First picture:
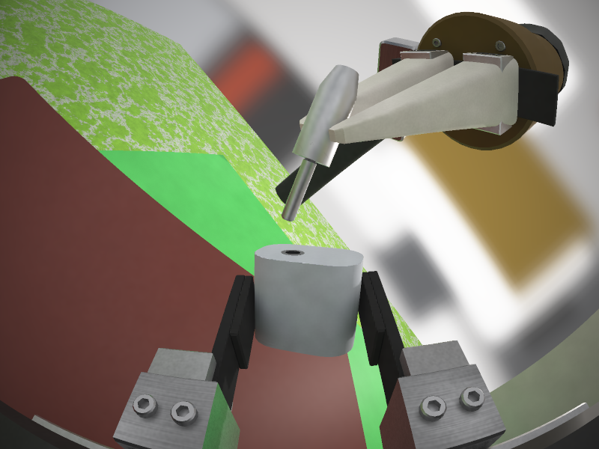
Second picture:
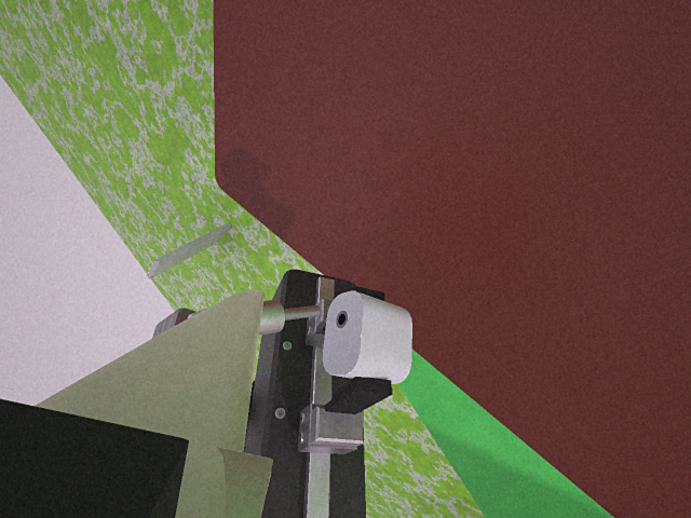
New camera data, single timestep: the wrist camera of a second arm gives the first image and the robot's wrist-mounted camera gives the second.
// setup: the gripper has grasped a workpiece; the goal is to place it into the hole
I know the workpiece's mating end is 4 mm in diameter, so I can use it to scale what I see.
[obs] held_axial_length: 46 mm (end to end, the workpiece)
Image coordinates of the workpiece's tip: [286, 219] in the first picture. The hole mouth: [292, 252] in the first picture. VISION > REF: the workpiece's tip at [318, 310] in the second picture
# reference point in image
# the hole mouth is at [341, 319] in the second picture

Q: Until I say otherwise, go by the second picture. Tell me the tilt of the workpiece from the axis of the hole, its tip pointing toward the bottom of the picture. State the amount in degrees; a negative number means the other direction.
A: -18

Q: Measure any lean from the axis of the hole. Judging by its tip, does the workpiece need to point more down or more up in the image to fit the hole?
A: down

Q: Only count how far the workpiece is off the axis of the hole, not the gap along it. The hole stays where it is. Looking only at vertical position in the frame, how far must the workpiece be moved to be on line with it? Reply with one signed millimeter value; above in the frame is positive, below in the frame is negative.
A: -0.7 mm

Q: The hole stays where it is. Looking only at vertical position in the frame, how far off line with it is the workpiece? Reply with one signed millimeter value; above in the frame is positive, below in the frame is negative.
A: +0.7 mm

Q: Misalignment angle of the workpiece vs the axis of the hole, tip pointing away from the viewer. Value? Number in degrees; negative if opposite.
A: 7

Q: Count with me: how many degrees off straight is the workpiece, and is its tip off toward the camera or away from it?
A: 7 degrees, away from the camera.

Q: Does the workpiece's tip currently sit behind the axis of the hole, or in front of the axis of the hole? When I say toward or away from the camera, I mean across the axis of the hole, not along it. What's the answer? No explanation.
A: behind
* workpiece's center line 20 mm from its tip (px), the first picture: [313, 153]
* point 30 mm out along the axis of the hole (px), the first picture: [297, 149]
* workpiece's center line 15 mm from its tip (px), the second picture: [283, 314]
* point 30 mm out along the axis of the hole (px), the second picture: [273, 299]
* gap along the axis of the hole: 9.9 mm
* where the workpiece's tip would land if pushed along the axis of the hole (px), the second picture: [338, 316]
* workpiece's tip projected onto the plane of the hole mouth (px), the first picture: [285, 253]

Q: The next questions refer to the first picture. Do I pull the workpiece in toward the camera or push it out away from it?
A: Push it out away from the camera, 1.7 mm.

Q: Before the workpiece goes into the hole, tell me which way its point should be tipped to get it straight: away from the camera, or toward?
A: Toward

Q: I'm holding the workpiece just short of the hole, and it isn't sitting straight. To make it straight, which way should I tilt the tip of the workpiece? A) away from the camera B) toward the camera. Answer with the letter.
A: B
